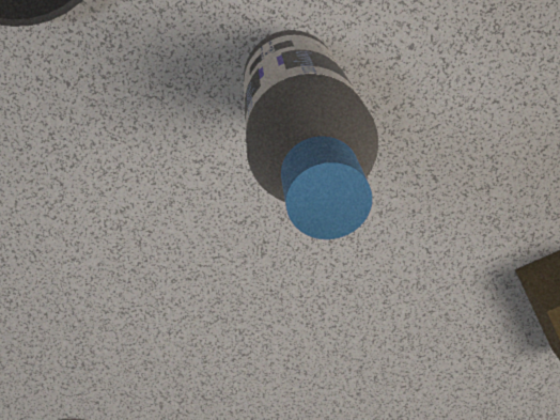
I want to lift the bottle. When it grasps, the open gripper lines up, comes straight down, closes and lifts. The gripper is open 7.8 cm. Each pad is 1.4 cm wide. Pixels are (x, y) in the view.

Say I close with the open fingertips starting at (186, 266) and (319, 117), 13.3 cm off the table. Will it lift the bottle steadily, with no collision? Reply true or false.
false
